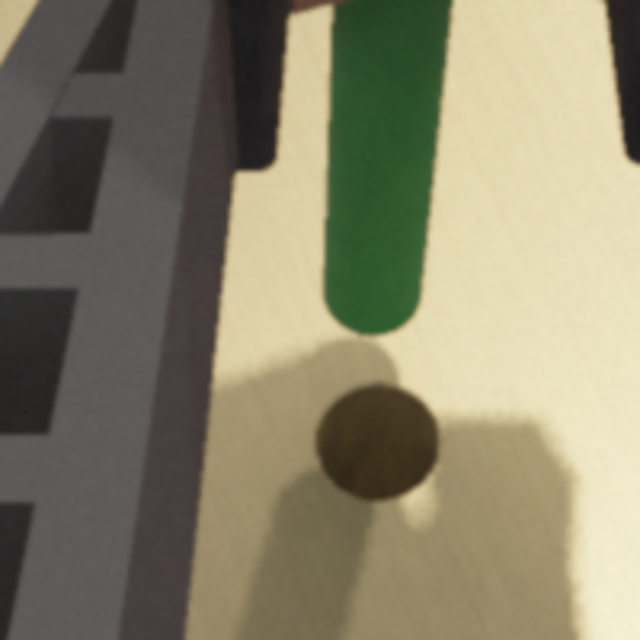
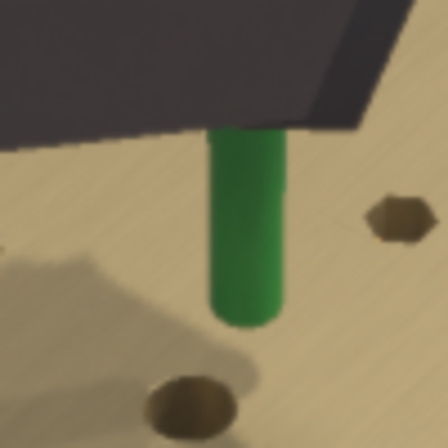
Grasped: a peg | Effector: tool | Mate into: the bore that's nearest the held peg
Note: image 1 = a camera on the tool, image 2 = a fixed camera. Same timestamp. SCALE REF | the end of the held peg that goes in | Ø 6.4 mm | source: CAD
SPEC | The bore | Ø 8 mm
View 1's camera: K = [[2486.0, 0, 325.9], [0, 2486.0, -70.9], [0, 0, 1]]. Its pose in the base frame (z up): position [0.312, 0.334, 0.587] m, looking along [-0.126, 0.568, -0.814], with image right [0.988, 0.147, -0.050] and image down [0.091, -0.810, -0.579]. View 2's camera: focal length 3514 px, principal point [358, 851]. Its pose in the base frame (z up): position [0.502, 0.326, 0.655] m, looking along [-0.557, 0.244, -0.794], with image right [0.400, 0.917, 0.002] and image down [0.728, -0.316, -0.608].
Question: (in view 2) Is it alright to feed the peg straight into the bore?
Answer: Not yet. Swing the peg's tail end 3.6° away from the camera, pivoting on its lower end. Move the peg 5.1 mm left and 2.8 mm towards the camera. Then guide it straight in.
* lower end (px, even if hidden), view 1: [371, 296]
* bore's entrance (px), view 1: [377, 440]
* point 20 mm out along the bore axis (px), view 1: [365, 299]
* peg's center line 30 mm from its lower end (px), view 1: [389, 42]
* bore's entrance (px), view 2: [190, 407]
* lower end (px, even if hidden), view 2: [246, 307]
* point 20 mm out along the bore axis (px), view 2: [181, 235]
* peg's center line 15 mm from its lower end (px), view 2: [246, 181]
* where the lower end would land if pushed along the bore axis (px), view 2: [248, 381]
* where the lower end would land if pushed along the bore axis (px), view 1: [376, 358]

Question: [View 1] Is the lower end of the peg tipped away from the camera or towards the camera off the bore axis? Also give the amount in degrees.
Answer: away, 0.7°

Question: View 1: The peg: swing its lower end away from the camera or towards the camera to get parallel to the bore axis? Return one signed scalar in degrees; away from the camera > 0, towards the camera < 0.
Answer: -0.7
